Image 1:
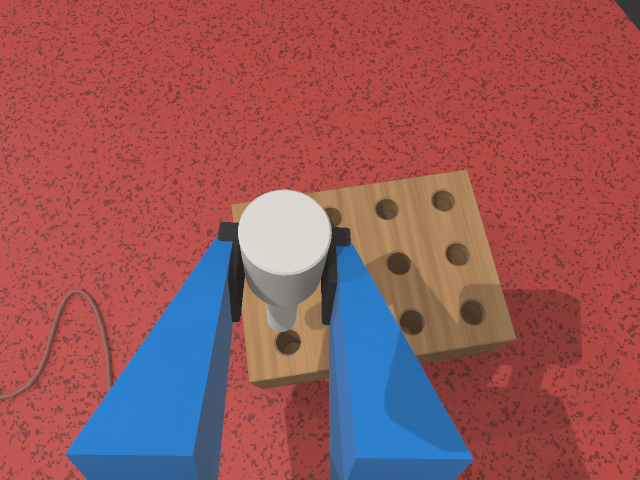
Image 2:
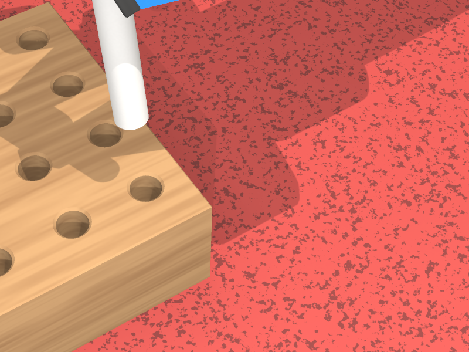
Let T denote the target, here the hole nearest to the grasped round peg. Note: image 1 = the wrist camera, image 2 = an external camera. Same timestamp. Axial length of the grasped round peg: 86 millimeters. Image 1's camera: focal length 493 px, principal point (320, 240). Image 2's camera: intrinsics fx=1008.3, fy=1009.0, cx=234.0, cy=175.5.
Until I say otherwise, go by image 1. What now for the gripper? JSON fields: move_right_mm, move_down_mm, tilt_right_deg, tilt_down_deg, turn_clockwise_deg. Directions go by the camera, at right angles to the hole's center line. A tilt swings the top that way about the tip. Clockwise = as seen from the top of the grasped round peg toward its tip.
{"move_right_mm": -0.3, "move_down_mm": 3.4, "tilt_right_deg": -6, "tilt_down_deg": 2, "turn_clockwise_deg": 0}
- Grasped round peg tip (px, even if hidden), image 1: (281, 317)
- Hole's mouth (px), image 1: (288, 341)
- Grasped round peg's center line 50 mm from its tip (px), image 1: (283, 277)
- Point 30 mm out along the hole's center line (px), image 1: (282, 330)
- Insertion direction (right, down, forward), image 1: [0.02, 0.35, 0.94]
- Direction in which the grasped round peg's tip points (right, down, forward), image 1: [-0.08, 0.38, 0.92]
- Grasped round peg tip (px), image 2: (131, 119)
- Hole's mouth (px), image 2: (145, 186)
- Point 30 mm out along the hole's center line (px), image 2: (142, 131)
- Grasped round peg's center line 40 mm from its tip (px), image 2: (115, 22)
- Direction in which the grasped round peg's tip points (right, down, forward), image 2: [0.04, 0.67, 0.74]
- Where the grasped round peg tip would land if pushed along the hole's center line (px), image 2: (136, 189)
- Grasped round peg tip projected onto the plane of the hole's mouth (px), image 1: (288, 334)
